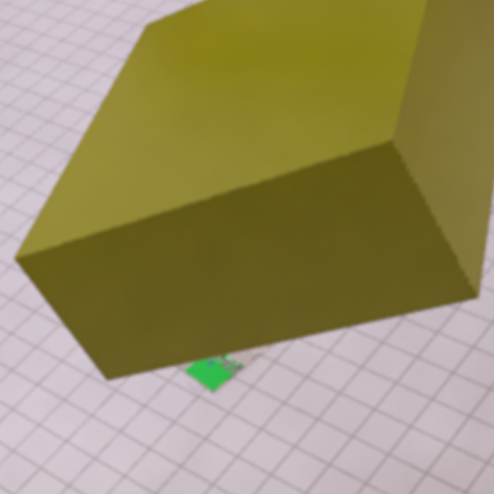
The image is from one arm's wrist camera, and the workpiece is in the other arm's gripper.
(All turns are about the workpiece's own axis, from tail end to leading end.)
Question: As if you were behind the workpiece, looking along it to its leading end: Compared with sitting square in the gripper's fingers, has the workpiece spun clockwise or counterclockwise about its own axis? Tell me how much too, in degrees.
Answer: 26° counterclockwise

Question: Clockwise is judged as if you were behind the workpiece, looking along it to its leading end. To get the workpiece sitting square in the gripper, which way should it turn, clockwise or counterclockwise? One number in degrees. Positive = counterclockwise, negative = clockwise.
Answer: -26
